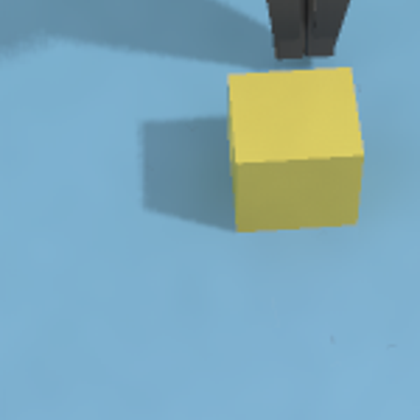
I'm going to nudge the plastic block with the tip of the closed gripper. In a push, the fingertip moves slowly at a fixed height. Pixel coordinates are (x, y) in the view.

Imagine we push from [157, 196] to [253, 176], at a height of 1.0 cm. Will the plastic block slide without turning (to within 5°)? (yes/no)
yes
